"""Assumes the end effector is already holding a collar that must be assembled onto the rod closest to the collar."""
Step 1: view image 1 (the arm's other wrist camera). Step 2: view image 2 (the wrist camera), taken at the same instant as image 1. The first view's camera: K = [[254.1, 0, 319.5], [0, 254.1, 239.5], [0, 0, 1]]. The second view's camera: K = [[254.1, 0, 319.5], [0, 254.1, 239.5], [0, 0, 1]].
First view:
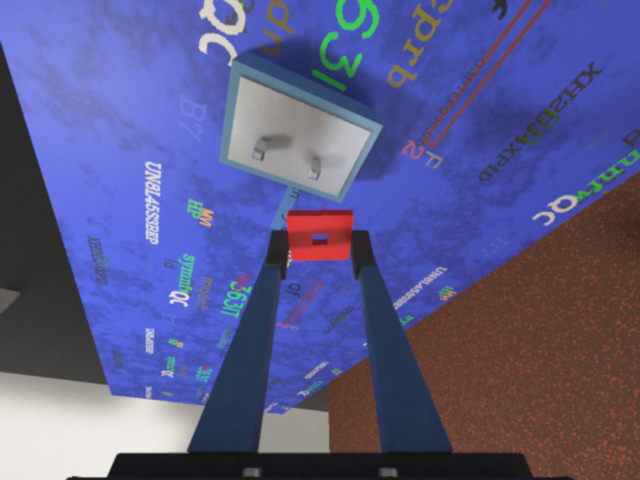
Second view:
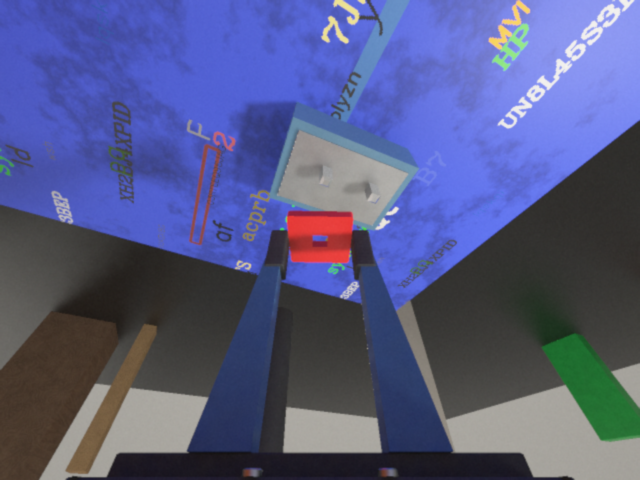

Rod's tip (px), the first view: [313, 175]
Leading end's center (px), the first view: [319, 233]
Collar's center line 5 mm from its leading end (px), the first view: [320, 239]
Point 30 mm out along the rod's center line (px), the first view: [313, 198]
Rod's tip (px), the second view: [325, 182]
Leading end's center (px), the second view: [320, 235]
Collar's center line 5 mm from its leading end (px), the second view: [319, 240]
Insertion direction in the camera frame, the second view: [0.00, -0.69, 0.72]
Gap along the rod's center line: 63 mm
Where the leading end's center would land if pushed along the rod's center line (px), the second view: [320, 180]
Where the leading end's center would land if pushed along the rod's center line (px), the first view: [319, 178]
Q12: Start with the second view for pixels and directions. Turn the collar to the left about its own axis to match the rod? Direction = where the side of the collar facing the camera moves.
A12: No
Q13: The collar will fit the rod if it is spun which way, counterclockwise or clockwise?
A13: clockwise
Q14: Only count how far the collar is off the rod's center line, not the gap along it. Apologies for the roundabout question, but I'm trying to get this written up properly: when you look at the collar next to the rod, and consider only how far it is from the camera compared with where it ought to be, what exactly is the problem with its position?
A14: It's too close to the camera
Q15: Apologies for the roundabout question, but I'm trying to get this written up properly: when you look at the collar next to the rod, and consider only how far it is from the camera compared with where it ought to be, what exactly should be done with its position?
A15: Move it farther from the camera
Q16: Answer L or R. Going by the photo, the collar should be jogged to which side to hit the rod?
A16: R
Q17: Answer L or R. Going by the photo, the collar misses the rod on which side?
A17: L
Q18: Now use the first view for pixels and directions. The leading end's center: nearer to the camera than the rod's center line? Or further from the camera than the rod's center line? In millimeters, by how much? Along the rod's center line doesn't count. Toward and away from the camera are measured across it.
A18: 2 mm further
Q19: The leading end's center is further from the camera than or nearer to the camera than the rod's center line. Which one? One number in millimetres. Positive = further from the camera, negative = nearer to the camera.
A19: 2
